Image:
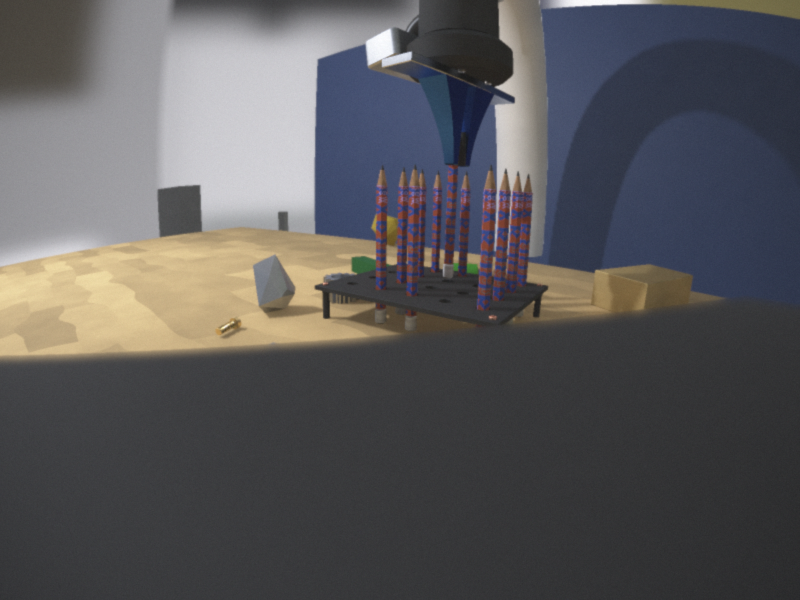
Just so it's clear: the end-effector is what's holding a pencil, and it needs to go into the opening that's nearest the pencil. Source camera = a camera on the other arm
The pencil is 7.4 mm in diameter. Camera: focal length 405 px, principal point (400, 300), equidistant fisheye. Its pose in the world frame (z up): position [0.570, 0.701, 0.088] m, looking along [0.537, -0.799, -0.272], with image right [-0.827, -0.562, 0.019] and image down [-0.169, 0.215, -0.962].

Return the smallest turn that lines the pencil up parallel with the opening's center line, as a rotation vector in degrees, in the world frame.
[0, 1, 0]
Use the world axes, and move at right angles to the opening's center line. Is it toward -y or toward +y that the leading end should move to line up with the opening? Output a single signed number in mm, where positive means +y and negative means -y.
-0.1
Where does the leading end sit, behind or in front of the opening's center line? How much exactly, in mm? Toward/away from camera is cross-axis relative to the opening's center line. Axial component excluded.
Hard to tell from this view: probably between 8.0 mm in front and 6.0 mm behind. A closer look or another angle would help.
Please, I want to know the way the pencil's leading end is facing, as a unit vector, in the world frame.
[0.01, 0.00, -1.00]
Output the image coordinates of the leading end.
(447, 277)
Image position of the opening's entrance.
(447, 280)
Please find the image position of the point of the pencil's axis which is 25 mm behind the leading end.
(449, 243)
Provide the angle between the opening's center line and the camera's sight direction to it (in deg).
77
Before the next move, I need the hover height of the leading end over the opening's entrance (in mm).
2.5
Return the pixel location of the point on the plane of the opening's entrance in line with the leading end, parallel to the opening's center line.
(447, 280)
